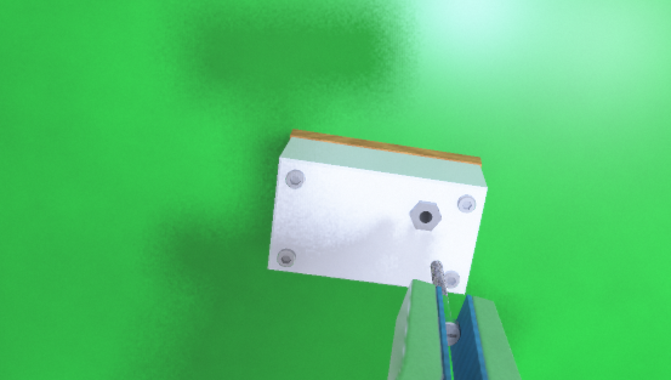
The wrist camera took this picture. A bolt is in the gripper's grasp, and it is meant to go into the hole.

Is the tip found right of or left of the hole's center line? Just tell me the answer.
Right

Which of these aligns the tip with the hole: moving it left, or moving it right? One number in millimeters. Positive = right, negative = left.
-2

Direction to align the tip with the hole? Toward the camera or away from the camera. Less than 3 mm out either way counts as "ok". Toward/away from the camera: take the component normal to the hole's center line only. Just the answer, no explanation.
Away

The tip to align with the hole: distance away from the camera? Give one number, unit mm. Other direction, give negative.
4

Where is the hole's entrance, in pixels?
[425, 217]

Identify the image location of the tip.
[436, 265]

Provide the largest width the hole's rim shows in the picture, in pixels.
13 px

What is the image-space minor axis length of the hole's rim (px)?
12 px

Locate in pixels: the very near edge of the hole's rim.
[425, 211]

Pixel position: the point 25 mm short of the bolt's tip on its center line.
[446, 329]

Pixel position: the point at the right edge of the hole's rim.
[432, 216]

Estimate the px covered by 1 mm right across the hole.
3.4

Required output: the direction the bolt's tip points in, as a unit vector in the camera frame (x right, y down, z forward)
[-0.08, -0.31, 0.95]

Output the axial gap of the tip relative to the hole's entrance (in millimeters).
35 mm

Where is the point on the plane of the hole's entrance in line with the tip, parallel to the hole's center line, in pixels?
[430, 205]

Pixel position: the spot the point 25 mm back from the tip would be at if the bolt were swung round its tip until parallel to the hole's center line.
[442, 328]
